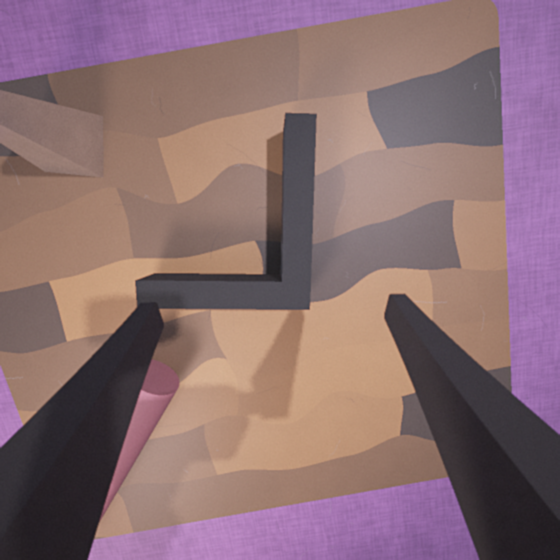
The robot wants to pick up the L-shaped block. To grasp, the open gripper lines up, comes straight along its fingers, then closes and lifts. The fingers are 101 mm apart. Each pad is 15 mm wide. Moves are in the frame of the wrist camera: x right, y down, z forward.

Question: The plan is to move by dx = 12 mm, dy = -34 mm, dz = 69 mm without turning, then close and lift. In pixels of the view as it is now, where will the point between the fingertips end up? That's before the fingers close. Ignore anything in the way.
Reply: (293, 248)

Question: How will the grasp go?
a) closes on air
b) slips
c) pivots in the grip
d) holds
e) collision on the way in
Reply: d

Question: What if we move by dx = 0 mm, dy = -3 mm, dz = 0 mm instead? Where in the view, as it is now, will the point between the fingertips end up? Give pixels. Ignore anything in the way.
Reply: (274, 301)

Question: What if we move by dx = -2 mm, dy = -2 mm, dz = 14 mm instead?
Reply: (270, 302)

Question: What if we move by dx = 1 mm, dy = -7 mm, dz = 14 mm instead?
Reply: (276, 292)

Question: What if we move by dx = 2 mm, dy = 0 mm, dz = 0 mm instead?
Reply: (279, 308)

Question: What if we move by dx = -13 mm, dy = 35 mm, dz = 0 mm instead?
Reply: (246, 387)

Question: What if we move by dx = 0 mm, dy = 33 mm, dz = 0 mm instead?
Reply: (274, 382)

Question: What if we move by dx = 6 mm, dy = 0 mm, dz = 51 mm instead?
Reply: (284, 300)
